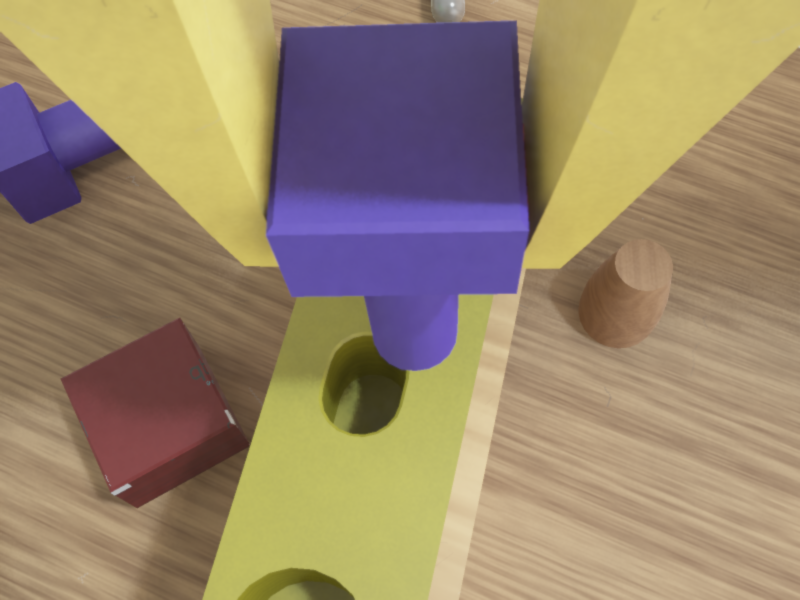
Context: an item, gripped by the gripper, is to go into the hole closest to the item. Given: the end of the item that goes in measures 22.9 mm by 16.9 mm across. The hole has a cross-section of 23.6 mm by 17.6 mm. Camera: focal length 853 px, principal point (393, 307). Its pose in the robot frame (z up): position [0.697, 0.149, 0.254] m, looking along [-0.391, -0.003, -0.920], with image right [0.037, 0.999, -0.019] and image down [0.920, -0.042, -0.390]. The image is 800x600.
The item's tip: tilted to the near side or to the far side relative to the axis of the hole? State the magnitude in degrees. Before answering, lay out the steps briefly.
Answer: Tip at (415, 316)
50 mm back along its center line: (403, 189)
If it were straight, that would be at (416, 187)
The difference has a component of 0.7 px to the near side
At about 5.89 px/mm, that's 0.7 / 5.89 = 0.1 mm
Its tail end leans asin(0.1 / 50) = 0° that way
So: 0°
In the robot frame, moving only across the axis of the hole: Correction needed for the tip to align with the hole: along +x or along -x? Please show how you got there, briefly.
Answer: Move right ≈ -11.8 mm, along [-0.03, 1.00, 0.00]
Move to the far side ≈ -5.2 mm, along [-1.00, -0.03, 0.00]
x: -11.8 × -0.03 + -5.2 × -1.0 = 5.6 mm
So: +x
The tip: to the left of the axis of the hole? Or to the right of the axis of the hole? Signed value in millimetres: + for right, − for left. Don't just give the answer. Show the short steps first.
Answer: Tip at (415, 316), hole at (364, 382)
Gap along the axis ≈ 24.2 mm
Pushed straight in, it lands at (414, 357)
Its miss has a component of 52.0 px right
Scale that way ≈ 4.42 px/mm
Offset = 52.0 / 4.42 = 11.8 mm
So: +11.8
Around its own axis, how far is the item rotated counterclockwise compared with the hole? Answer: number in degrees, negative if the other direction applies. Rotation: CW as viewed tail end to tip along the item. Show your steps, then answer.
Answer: Across its tip, its midline runs from (373, 317) to (457, 316)
Matched to the hole, that would run from (374, 308) to (456, 325)
So it's rolled about 13° counterclockwise
So: +13
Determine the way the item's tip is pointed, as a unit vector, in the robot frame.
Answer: [0.00, 0.04, -1.00]
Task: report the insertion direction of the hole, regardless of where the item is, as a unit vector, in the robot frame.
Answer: [0.00, 0.00, -1.00]
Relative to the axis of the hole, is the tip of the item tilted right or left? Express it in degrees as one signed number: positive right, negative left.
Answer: +2
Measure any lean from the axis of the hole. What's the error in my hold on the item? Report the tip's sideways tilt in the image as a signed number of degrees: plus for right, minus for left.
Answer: 2°
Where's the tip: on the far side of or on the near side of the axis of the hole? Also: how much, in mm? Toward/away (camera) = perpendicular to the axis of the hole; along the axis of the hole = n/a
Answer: Far side, 5.2 mm
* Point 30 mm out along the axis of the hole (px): (356, 334)
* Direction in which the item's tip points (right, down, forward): [0.06, 0.39, 0.92]
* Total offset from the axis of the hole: 12.8 mm
